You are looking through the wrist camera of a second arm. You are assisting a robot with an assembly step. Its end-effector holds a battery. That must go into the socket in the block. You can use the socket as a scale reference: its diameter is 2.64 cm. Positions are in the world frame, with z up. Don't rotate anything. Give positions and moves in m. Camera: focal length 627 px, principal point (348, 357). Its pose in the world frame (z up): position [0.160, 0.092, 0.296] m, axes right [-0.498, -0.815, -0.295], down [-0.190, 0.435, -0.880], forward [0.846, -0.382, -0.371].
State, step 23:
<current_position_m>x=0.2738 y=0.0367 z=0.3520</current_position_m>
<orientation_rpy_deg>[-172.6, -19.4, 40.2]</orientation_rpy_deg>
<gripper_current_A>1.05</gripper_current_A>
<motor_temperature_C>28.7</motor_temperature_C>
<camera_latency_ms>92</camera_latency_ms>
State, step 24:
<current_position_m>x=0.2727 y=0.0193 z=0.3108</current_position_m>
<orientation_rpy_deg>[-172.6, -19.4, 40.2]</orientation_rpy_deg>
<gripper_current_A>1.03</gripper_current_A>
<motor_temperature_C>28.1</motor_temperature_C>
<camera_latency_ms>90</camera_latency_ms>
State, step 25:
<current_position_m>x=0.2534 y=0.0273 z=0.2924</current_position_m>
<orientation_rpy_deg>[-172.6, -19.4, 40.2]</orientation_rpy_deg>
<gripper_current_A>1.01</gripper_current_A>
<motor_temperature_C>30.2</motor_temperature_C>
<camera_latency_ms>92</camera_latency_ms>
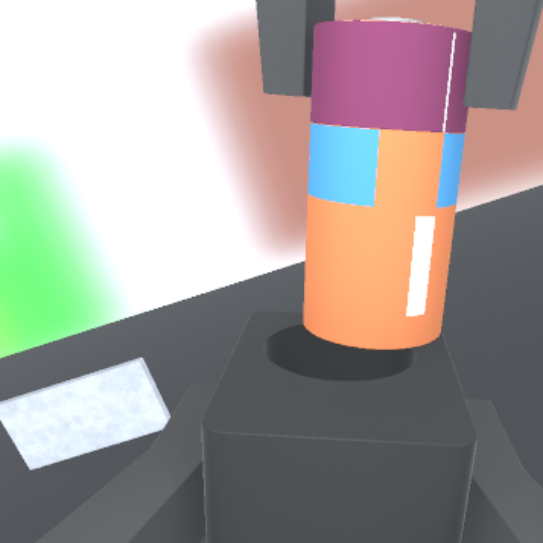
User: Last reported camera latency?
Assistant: 92 ms
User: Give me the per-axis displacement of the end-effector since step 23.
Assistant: x=-0.0204 y=-0.0094 z=-0.0596
